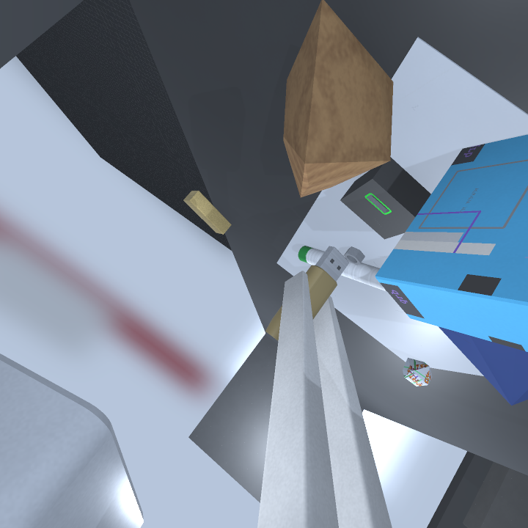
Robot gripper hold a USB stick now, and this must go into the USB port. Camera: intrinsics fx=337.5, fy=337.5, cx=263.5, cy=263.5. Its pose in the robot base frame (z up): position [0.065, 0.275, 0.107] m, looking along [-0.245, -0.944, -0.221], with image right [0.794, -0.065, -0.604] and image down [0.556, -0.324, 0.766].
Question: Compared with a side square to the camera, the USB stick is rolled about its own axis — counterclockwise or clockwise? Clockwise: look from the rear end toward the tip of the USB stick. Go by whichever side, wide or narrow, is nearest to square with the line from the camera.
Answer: Clockwise
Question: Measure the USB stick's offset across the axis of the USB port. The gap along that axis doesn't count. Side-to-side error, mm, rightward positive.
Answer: -0.7 mm
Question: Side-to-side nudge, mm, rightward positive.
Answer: 0.7 mm
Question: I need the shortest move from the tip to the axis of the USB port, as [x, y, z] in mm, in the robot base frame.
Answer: [0.8, 0.7, 0.0]
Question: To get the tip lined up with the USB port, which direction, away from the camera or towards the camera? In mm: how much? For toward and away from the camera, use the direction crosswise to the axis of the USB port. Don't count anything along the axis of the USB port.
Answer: Towards, 0.8 mm
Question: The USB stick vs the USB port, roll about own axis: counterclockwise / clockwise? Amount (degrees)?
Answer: Clockwise, 20°
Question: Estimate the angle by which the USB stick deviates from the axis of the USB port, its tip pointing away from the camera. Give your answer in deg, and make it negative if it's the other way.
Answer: -4
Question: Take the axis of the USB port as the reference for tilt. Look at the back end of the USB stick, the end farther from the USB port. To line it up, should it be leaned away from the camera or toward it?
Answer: Toward it
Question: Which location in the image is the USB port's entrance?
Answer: (378, 203)
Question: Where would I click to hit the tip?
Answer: (339, 254)
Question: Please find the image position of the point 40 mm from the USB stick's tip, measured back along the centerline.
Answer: (289, 324)
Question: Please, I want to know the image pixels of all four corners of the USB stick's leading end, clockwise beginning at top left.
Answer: (328, 245), (334, 246), (349, 262), (343, 261)
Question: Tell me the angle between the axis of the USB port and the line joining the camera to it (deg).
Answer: 58°
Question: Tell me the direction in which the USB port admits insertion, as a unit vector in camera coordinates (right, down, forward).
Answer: [0.60, -0.77, 0.22]
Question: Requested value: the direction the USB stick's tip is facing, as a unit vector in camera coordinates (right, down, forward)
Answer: [0.60, -0.79, 0.16]
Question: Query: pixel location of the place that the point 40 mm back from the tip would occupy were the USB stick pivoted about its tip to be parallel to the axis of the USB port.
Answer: (289, 323)
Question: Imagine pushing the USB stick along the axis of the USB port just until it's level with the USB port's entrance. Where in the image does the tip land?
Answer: (376, 203)
